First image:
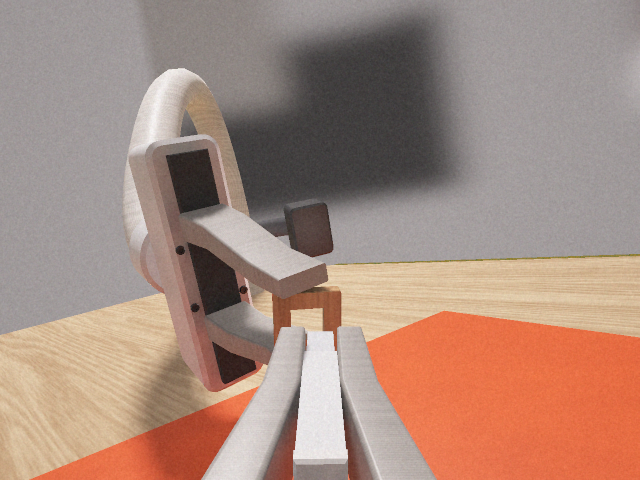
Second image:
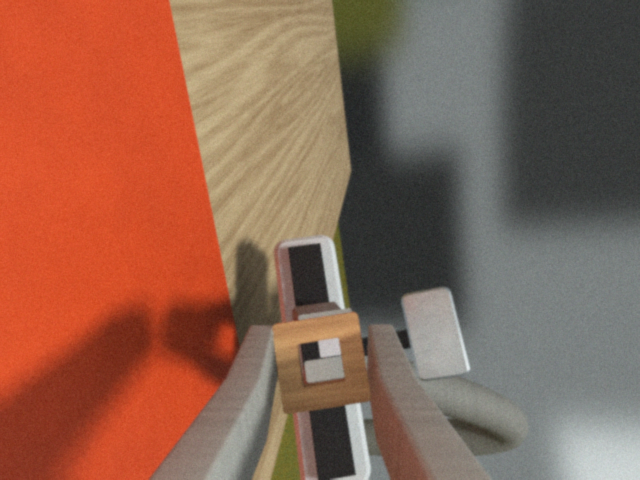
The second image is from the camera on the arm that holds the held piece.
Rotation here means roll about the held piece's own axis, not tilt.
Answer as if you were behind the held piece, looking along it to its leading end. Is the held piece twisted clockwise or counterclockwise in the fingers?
Counterclockwise

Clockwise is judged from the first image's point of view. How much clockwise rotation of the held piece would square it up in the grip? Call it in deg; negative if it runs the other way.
-8

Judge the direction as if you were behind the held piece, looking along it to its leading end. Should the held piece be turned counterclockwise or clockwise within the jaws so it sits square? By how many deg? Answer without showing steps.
Clockwise, 8°

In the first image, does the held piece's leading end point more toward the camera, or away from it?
Toward

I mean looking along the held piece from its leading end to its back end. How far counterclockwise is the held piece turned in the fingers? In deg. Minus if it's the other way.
-8
